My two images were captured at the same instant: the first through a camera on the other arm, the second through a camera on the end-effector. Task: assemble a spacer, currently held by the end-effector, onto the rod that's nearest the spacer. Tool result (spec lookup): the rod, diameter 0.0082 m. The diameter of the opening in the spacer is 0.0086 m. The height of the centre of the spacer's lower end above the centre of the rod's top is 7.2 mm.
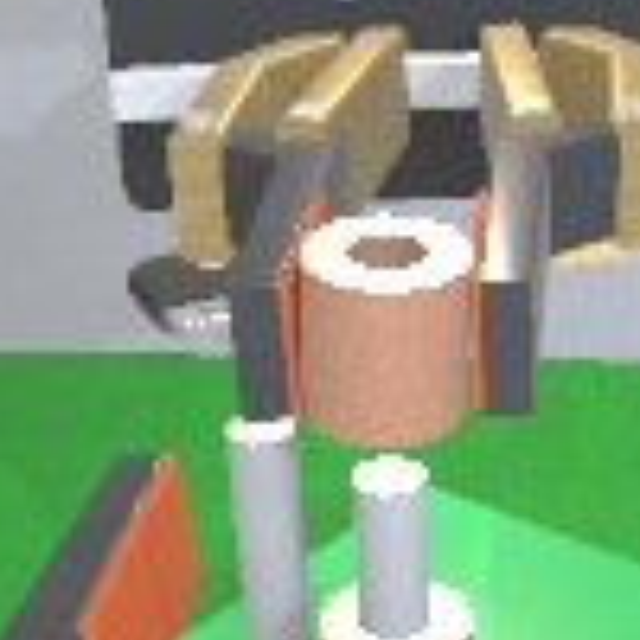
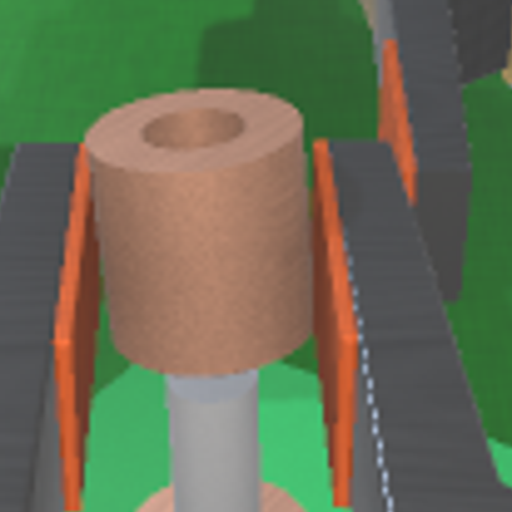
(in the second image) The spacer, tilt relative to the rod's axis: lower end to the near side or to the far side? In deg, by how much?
near side, 5°
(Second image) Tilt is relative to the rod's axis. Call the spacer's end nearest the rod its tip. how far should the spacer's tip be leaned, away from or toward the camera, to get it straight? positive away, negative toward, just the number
+5°
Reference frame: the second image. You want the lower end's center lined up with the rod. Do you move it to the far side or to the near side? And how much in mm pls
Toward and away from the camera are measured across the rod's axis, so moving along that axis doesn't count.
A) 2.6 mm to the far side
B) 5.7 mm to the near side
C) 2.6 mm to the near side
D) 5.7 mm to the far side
A
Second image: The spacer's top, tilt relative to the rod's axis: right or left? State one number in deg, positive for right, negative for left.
-3
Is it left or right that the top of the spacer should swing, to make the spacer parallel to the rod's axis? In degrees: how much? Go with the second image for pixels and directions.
right, 3°
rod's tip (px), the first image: (388, 476)
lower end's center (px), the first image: (383, 405)
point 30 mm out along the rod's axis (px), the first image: (379, 212)
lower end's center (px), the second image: (214, 325)
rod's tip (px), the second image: (211, 375)
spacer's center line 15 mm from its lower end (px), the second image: (197, 167)
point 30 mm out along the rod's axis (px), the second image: (197, 73)
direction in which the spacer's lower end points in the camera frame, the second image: [0.08, 0.90, 0.43]
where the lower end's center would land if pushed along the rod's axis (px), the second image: (217, 392)
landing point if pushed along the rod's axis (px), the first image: (386, 464)
